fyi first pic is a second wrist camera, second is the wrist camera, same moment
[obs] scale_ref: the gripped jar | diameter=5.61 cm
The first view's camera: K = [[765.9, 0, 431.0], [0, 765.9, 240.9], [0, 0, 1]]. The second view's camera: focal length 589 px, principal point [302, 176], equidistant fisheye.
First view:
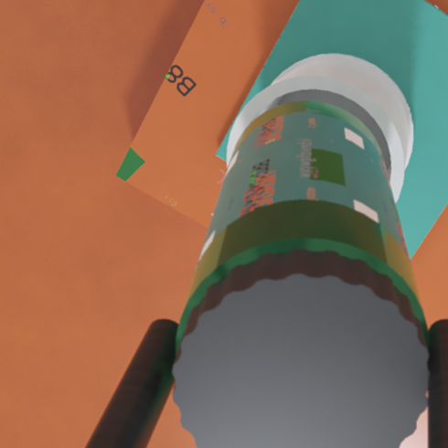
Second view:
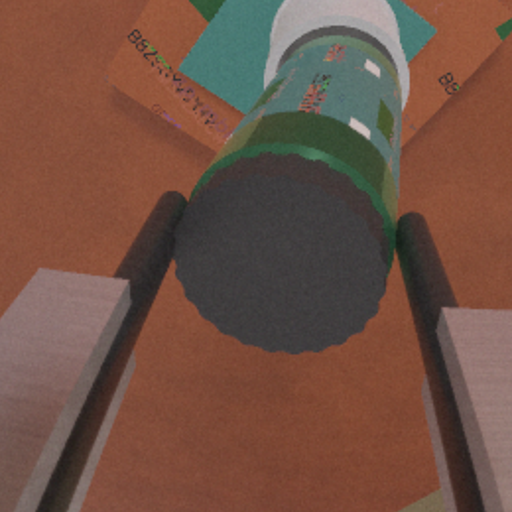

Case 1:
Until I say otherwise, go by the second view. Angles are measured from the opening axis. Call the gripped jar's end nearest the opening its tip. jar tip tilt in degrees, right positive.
7

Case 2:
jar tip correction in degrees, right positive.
-7

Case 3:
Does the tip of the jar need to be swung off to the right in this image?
No.

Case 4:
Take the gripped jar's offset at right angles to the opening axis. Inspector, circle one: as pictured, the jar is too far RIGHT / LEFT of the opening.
Right

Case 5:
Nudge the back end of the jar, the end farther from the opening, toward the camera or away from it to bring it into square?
Away from it

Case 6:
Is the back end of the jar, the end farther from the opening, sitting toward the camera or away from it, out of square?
Toward the camera
